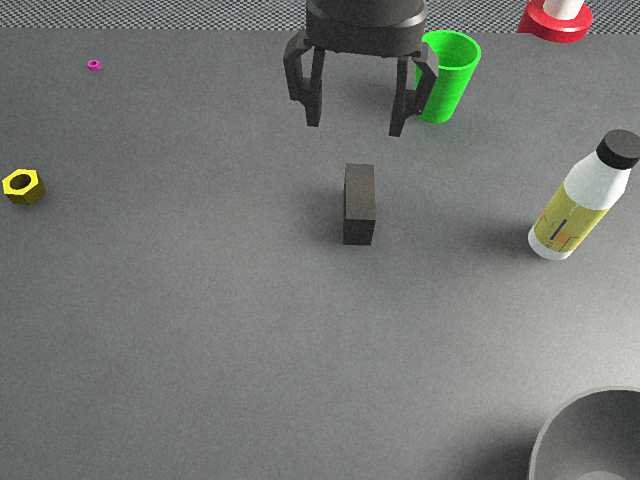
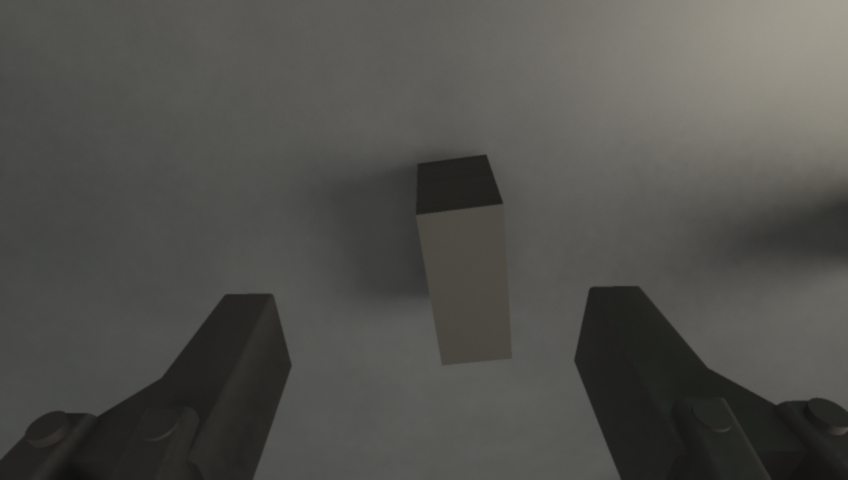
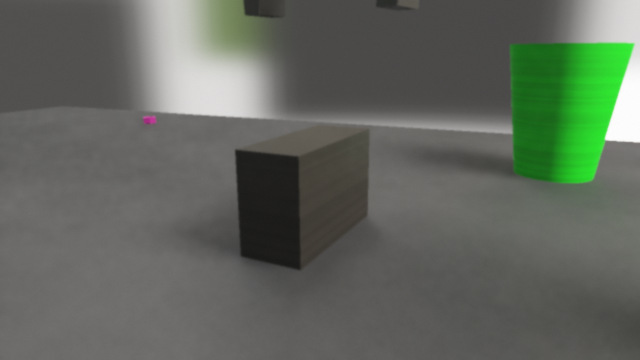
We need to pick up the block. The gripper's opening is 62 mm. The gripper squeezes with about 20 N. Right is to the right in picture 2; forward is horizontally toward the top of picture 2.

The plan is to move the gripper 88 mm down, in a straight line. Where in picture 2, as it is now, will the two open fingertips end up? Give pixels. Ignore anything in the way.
[346, 171] and [510, 167]

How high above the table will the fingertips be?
8 mm

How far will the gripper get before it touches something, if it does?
All the way

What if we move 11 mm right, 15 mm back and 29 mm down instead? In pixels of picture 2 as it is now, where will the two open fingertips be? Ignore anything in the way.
[357, 298] and [577, 293]

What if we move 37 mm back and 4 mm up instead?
[304, 456] and [557, 452]

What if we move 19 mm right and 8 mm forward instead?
[370, 301] and [684, 294]

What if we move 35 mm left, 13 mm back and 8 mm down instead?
[154, 348] and [412, 343]
